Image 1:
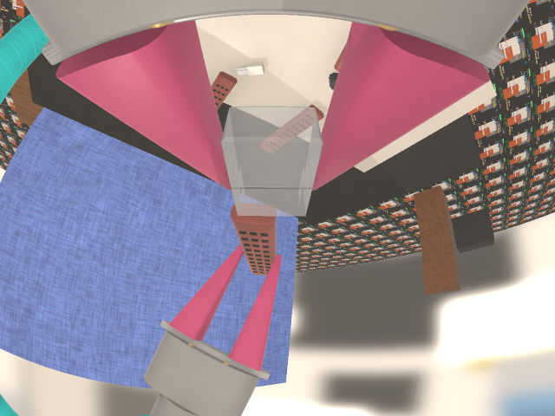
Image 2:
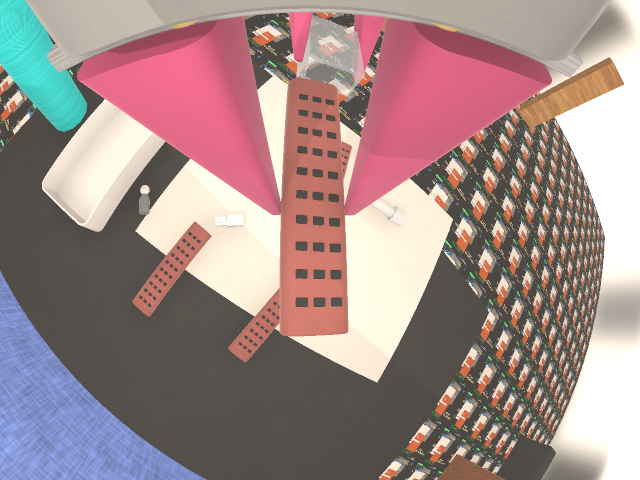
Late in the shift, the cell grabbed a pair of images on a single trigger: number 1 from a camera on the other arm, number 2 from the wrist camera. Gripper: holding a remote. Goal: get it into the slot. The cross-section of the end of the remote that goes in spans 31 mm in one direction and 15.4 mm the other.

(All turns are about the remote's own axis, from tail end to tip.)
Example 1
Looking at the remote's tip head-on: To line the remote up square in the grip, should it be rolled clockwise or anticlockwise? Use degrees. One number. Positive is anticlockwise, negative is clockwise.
-17
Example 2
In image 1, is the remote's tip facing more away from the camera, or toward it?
toward
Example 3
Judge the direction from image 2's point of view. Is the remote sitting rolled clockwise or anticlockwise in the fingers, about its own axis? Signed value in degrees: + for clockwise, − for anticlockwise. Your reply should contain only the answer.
17
